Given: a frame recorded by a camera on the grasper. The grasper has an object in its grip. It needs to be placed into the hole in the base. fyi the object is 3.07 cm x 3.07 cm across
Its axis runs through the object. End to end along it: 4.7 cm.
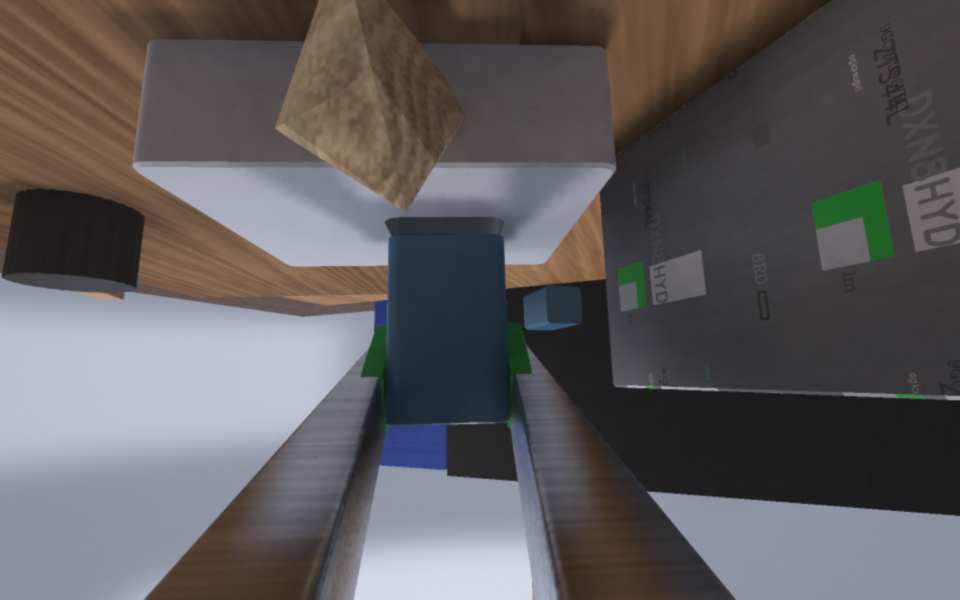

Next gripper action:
It's lined up and straight, so slide it straight in.
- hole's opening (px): x=446, y=236
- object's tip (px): x=448, y=250
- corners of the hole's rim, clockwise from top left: x=381, y=217, x=505, y=216, x=496, y=250, x=399, y=251
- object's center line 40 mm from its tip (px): x=449, y=390
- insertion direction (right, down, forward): [-0.02, -0.99, 0.17]
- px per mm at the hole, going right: 3.4
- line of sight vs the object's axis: 74°
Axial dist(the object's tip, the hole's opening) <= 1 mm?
no
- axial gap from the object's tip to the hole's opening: 4.2 mm
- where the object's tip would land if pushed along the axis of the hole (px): x=447, y=236
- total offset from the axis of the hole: 0.5 mm
